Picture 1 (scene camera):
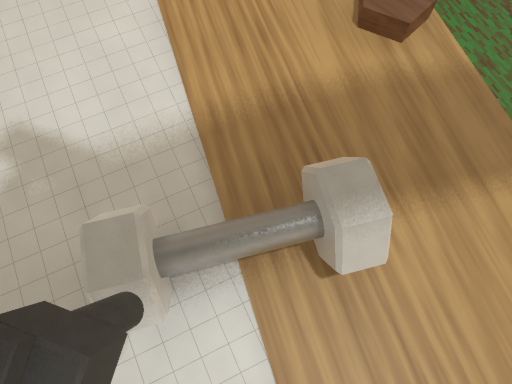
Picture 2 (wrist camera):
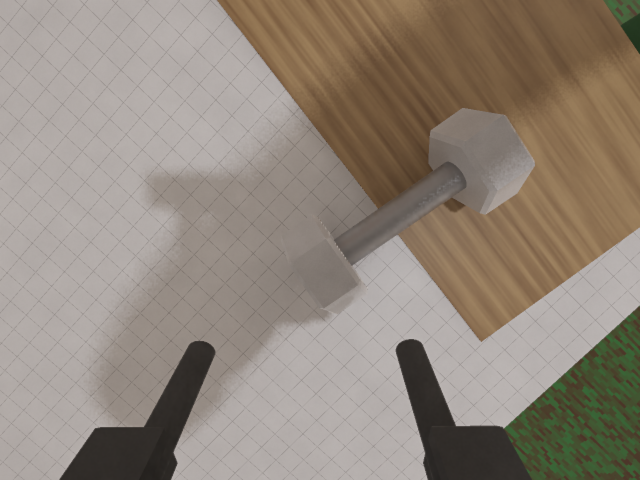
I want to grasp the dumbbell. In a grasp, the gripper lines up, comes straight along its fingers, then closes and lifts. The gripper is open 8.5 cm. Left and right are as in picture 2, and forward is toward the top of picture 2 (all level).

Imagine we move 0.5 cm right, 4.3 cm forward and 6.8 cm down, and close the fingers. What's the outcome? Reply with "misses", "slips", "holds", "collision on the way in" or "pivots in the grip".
slips

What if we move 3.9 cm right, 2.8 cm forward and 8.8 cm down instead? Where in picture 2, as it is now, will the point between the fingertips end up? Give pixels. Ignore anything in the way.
(363, 260)

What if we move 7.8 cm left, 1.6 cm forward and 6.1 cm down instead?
(195, 284)
